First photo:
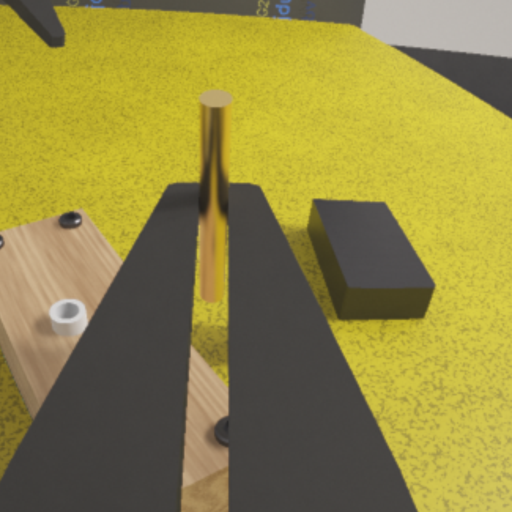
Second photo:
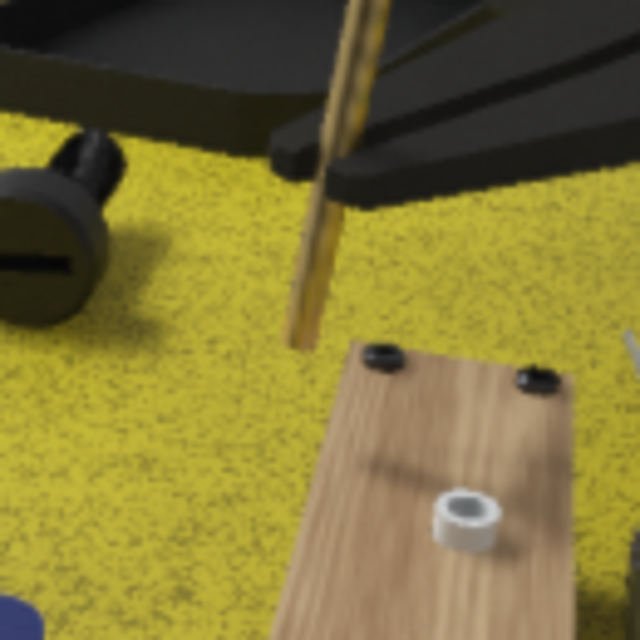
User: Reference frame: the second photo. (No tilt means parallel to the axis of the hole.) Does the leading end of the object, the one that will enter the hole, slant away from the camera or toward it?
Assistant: toward
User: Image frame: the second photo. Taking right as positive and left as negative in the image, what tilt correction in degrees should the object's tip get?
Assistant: 5°
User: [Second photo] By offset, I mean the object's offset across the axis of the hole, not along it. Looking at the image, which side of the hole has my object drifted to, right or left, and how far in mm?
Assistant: Left, 24.0 mm
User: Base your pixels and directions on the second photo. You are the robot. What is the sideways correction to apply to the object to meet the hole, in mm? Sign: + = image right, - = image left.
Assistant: +24.0 mm
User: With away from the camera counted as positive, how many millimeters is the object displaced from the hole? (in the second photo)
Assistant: 20.1 mm
